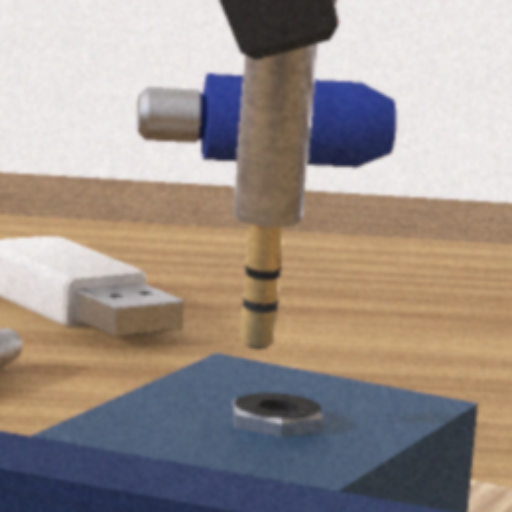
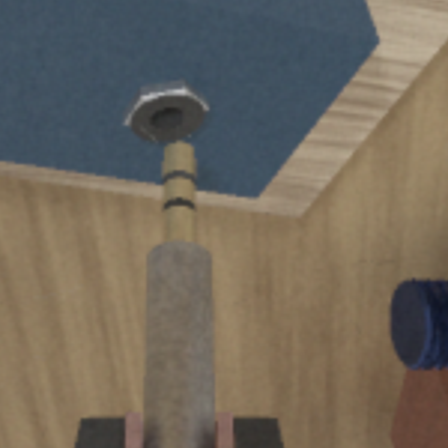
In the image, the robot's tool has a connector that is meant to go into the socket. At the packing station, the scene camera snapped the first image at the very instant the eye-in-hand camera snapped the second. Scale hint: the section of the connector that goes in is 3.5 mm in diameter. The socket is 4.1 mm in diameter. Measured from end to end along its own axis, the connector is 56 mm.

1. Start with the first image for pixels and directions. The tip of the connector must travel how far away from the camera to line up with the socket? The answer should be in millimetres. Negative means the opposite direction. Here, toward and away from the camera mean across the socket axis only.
-0.3
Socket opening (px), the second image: (167, 118)
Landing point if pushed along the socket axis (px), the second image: (170, 104)
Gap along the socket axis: 6.2 mm
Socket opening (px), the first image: (277, 405)
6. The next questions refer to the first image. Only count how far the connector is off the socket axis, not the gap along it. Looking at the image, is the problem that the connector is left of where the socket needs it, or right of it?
It's left of it.
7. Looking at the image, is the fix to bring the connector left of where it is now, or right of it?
The fix is to bring it right.
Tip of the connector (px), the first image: (257, 344)
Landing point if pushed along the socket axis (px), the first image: (252, 402)
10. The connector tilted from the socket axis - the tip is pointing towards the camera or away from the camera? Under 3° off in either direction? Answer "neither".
Away
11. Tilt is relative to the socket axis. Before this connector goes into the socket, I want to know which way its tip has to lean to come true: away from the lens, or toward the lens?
Toward the lens
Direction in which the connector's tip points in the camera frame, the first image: [-0.10, 0.91, 0.40]
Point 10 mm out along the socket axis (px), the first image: (284, 310)
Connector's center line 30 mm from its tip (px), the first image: (280, 58)
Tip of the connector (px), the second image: (179, 147)
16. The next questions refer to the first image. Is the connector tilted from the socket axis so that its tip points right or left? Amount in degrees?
Left, 1°
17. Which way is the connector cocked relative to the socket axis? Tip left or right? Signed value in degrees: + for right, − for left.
-1
